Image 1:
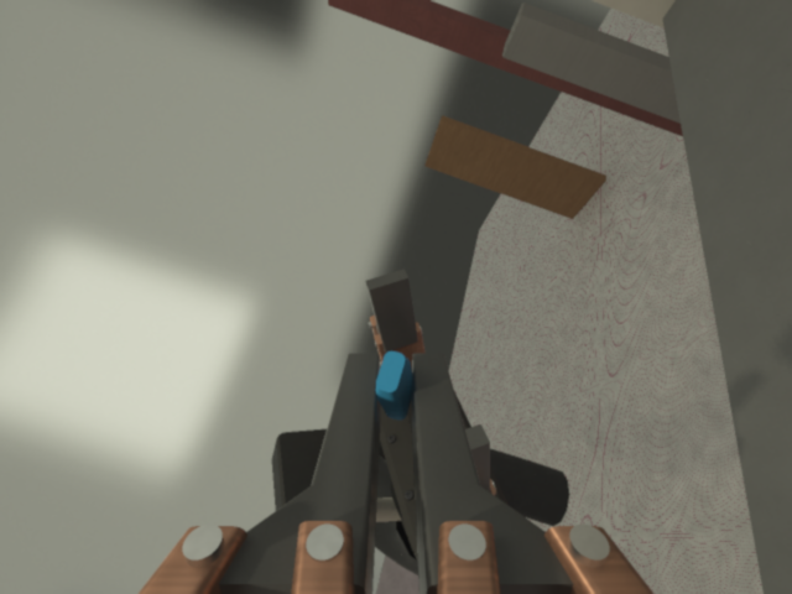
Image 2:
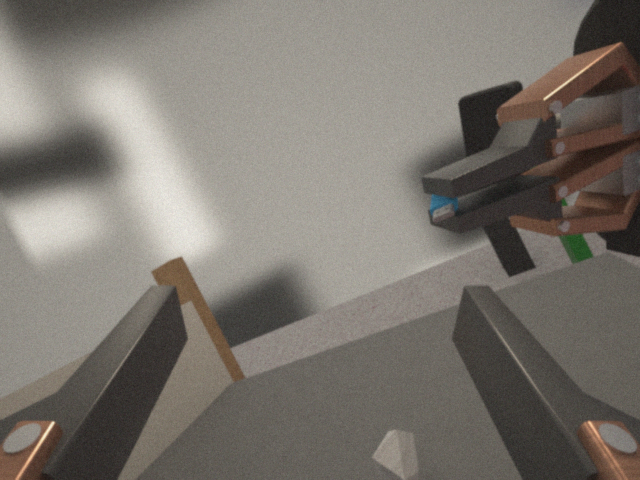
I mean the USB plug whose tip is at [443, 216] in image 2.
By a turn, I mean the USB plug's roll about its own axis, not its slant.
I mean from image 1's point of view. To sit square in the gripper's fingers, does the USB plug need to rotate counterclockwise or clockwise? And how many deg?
Counterclockwise, 16.6°
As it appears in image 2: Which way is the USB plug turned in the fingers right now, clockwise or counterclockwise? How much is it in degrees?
Counterclockwise, 16.6°
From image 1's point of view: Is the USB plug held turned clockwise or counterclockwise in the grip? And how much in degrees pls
Clockwise, 16.6°
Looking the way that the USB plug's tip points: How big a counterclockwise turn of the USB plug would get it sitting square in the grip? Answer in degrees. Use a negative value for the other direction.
16.6
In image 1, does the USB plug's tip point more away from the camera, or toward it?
Away
